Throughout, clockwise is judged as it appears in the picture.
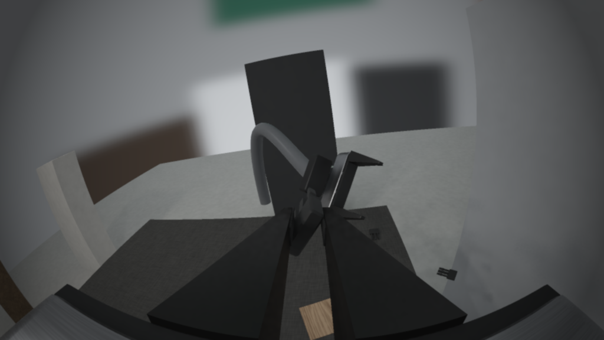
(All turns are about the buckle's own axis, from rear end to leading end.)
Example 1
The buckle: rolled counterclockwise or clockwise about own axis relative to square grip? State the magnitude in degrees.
30° clockwise
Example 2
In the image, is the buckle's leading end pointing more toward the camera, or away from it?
away
